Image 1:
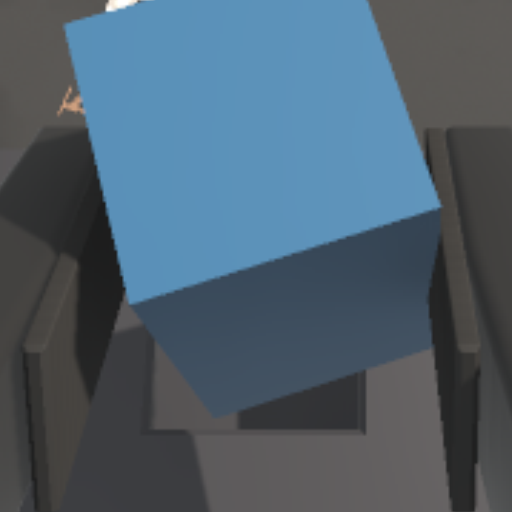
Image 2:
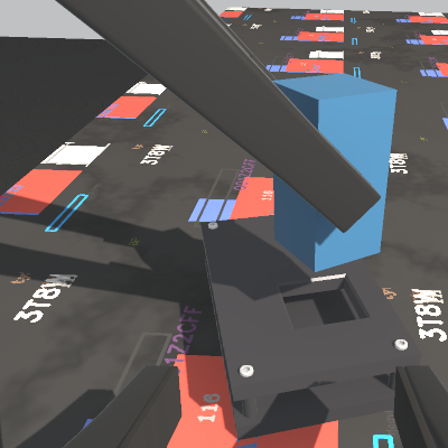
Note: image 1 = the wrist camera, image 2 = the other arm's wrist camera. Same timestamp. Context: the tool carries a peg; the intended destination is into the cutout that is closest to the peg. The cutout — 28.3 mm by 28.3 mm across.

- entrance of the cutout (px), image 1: (256, 322)
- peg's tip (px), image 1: (293, 275)
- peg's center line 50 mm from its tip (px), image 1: (248, 125)
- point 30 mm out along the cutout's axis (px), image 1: (242, 266)
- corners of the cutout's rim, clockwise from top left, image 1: (161, 223), (357, 223), (358, 428), (148, 428)
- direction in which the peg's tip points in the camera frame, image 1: [0.04, 0.47, 0.88]
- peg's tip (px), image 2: (326, 245)
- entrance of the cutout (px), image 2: (321, 299)
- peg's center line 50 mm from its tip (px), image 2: (332, 96)
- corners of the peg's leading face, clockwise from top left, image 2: (274, 239), (336, 223), (379, 252), (314, 272)
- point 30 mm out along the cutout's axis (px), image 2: (323, 232)
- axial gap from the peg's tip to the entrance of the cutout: 28.0 mm
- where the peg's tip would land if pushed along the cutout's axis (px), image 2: (323, 308)
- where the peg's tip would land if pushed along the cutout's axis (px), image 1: (300, 326)

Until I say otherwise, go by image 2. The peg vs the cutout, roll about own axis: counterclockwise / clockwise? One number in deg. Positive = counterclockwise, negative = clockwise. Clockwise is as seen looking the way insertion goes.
17

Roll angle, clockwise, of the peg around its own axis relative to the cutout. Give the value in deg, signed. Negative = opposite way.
-17

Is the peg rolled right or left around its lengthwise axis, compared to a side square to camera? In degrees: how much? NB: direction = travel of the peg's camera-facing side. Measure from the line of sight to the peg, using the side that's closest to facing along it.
right, 34°

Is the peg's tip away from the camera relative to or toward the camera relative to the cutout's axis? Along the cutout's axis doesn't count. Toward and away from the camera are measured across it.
toward

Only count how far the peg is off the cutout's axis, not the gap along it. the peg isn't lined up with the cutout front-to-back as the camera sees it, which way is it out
forward, toward the camera

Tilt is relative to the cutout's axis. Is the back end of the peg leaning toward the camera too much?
No

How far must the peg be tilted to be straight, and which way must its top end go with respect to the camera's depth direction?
3 degrees, top end toward the camera

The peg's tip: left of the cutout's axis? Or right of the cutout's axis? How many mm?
right, 1.2 mm

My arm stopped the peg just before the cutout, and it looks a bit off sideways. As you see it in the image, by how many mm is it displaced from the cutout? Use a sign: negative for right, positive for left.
-1.2 mm

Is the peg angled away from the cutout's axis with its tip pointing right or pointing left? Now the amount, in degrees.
0°

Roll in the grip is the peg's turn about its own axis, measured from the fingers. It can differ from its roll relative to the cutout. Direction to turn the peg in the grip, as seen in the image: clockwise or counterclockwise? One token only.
clockwise

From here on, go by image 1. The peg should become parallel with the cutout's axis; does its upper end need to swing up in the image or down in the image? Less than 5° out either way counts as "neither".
neither
